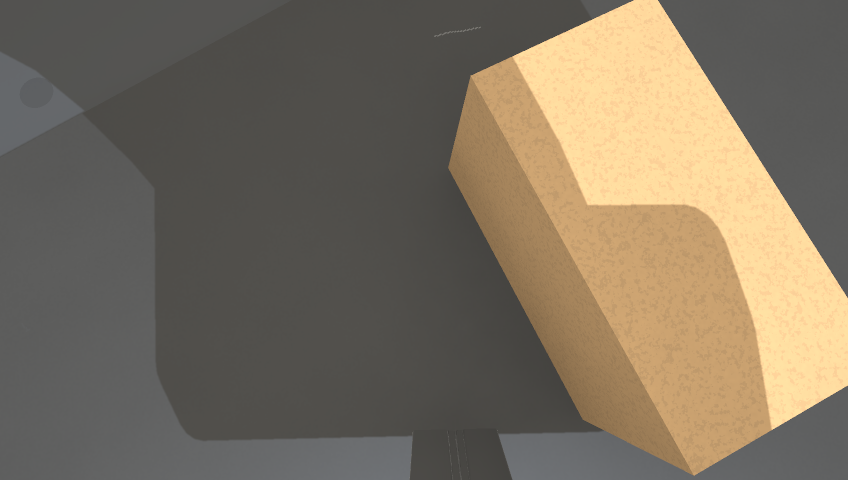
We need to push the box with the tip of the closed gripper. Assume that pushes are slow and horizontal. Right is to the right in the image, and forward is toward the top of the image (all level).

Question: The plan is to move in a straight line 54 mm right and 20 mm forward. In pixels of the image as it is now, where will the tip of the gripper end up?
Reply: [687, 358]

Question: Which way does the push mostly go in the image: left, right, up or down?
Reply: right

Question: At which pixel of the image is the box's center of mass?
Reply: [611, 240]

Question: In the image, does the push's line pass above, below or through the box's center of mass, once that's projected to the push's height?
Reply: Below it

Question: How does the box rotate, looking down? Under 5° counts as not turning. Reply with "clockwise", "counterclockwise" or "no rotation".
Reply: counterclockwise
